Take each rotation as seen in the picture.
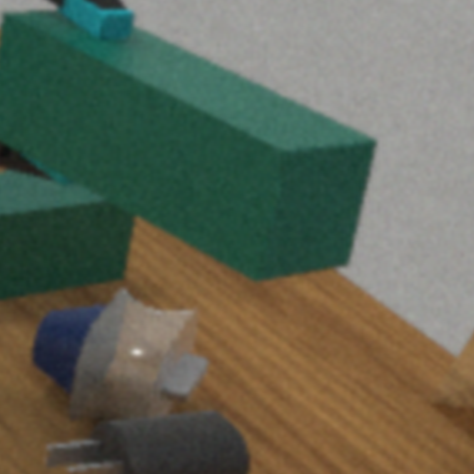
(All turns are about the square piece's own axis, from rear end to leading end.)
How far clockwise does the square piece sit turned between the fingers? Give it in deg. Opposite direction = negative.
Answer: 0
